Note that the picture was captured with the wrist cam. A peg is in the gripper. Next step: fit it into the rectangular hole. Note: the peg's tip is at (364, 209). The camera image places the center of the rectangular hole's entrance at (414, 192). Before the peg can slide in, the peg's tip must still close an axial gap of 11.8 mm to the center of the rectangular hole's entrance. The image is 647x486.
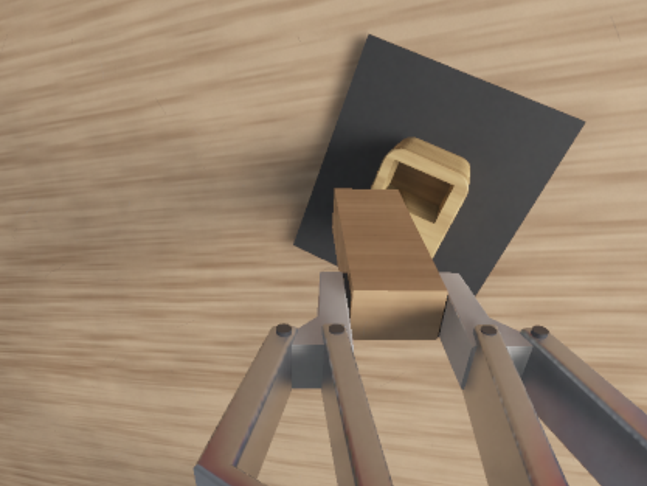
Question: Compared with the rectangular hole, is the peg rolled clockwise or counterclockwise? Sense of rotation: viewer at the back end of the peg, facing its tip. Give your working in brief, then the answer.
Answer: Across its tip, its midline runs from (333, 208) to (395, 209)
Matched to the rectangular hole, that would run from (335, 199) to (392, 217)
So it's rolled about 17° counterclockwise
Final answer: counterclockwise
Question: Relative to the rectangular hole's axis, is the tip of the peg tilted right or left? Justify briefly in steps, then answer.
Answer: Tip at (364, 209)
50 mm back along its center line: (379, 258)
If it were straight, that would be at (337, 240)
The difference has a component of 41.1 px right
At about 2.47 px/mm, that's 41.1 / 2.47 = 16.6 mm
Its back end leans asin(16.6 / 50) = 19° that way, so its tip points left
Final answer: left
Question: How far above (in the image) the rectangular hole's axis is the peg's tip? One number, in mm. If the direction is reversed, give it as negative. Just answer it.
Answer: -7.3
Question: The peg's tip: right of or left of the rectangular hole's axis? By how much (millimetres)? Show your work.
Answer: Tip at (364, 209), rectangular hole at (414, 192)
Gap along the axis ≈ 11.8 mm
Pushed straight in, it lands at (369, 203)
Its miss has a component of 44.5 px left
Scale that way ≈ 2.0 px/mm
Offset = 44.5 / 2.0 = 22.2 mm
Final answer: left, 22.2 mm
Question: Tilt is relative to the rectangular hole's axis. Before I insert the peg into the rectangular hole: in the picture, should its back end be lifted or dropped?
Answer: Lifted
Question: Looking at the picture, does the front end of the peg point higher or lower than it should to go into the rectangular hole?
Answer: higher
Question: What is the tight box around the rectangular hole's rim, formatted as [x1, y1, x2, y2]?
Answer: [377, 159, 454, 224]
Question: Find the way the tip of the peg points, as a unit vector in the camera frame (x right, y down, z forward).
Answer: [-0.02, -0.56, 0.83]
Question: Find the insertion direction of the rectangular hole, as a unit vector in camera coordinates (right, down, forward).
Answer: [0.32, -0.42, 0.85]
